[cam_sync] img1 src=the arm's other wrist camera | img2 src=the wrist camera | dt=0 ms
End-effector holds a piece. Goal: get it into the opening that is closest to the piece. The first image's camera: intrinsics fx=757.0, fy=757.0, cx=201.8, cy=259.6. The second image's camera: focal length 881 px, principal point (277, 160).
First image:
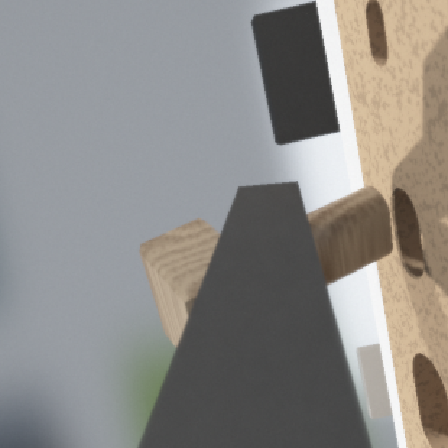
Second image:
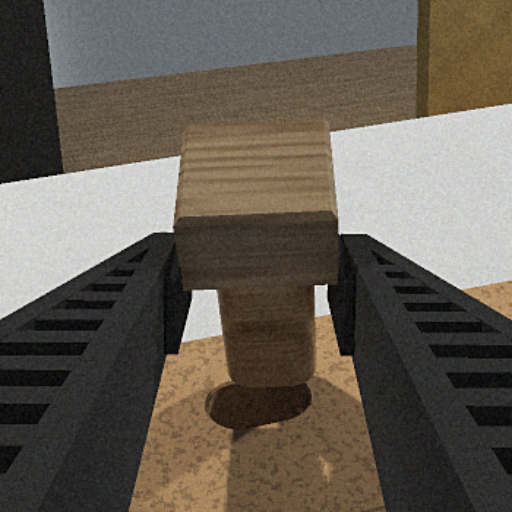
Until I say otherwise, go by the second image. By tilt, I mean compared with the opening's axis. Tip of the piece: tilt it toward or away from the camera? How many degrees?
Toward, 12°

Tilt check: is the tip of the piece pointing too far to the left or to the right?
right

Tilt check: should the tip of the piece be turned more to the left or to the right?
left

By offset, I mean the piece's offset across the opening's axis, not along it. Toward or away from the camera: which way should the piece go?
Toward the camera

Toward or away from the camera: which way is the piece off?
Away from the camera

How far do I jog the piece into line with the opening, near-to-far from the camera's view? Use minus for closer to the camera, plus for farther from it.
-4.1 mm

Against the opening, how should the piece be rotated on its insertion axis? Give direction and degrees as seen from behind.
Anticlockwise 17°

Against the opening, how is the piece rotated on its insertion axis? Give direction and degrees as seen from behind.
Clockwise 17°

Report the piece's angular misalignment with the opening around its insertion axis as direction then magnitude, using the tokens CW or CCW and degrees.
CW 17

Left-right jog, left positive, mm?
2.4 mm
